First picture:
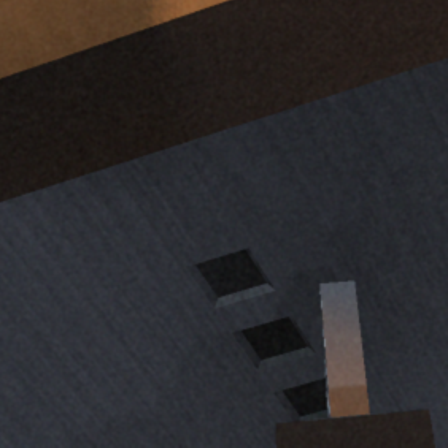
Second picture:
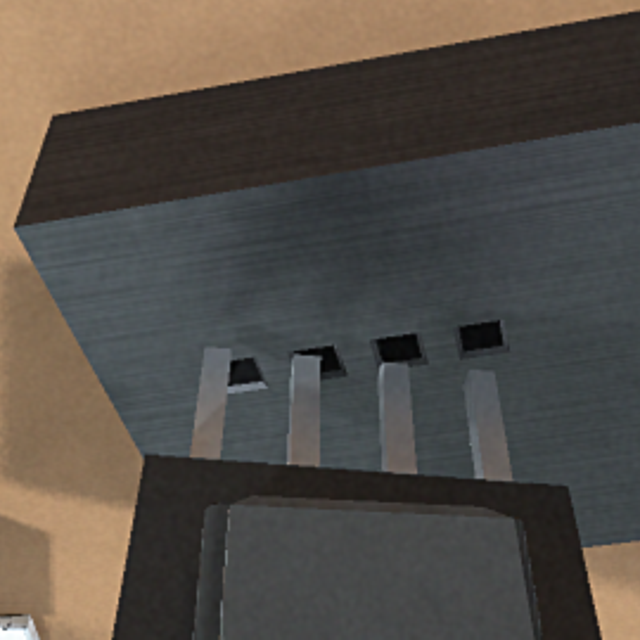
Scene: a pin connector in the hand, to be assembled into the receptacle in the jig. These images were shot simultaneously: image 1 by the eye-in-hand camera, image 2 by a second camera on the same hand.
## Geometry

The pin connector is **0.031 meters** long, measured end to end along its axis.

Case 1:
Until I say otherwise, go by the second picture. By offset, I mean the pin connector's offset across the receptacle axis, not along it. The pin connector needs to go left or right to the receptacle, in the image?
Right
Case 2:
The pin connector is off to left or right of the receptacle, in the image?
Left
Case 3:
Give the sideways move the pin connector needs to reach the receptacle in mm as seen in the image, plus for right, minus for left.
+0.9 mm
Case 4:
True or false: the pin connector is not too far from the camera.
True
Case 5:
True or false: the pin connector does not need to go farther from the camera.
False
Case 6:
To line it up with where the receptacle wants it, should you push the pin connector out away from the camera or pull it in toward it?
Push out
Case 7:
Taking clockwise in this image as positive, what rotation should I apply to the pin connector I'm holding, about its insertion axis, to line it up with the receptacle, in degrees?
-20°
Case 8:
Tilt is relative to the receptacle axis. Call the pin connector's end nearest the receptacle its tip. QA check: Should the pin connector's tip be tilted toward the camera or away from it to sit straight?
The tip should be tilted 3° toward the camera.
